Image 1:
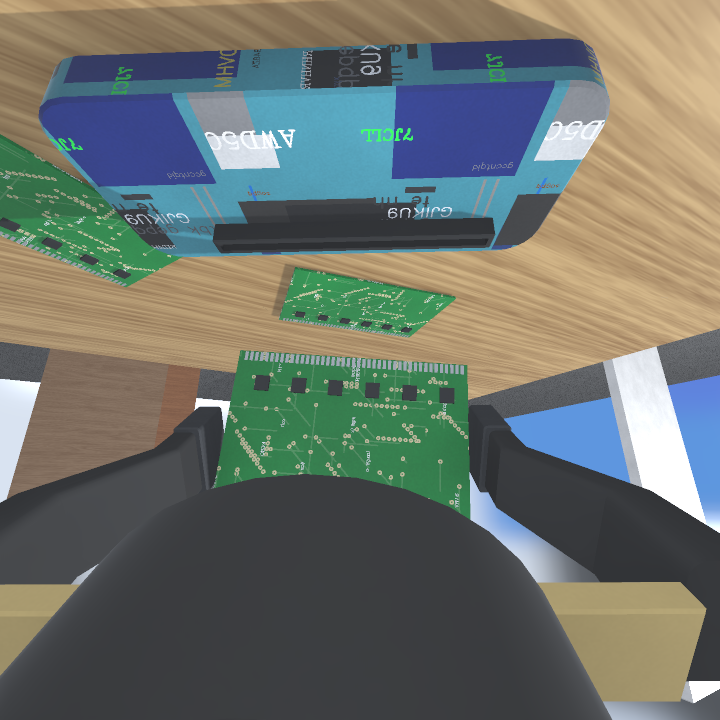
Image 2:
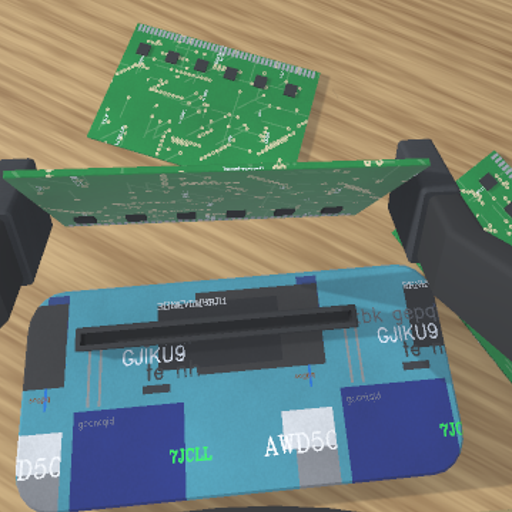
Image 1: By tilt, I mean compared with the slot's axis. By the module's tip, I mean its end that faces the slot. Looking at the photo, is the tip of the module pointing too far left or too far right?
It's pointing too far right.

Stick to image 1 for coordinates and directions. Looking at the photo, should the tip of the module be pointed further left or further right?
It should be pointed further left.

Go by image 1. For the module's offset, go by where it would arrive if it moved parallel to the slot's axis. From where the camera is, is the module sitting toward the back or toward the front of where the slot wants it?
back
